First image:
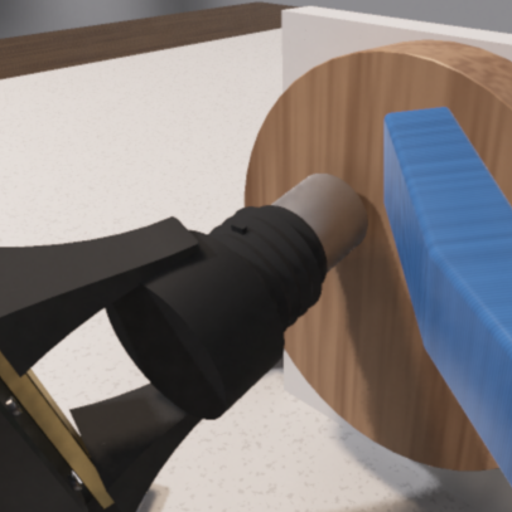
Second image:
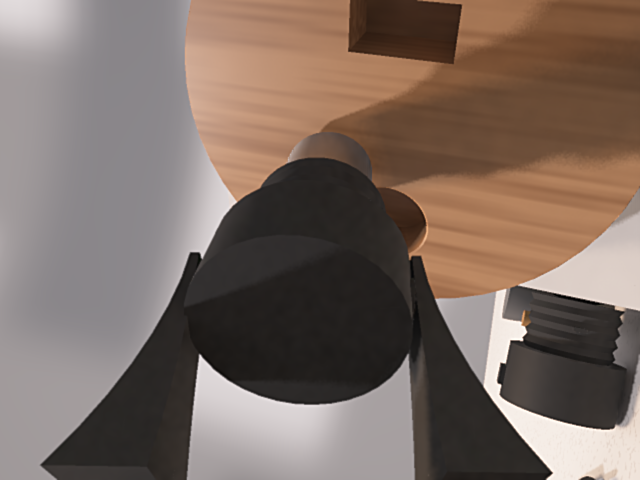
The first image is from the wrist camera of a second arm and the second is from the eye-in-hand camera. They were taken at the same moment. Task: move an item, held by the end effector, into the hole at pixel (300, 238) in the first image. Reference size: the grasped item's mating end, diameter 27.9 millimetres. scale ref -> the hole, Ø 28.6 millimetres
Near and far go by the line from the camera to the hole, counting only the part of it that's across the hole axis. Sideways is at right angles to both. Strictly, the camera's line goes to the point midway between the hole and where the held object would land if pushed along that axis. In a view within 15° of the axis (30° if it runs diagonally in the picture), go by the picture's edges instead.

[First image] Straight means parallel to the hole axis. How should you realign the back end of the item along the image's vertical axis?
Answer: Tilt it up
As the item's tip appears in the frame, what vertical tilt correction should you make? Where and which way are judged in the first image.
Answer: Tip tilted down
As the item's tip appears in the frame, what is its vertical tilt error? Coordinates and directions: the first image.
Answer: Tip tilted up
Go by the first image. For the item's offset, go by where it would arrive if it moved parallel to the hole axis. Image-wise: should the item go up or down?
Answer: Down
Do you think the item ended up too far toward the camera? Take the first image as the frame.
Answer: Yes
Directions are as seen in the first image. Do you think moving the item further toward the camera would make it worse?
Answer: Yes
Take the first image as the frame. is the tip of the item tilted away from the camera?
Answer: no
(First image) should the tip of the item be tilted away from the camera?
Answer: yes
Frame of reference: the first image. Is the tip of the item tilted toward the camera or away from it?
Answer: toward
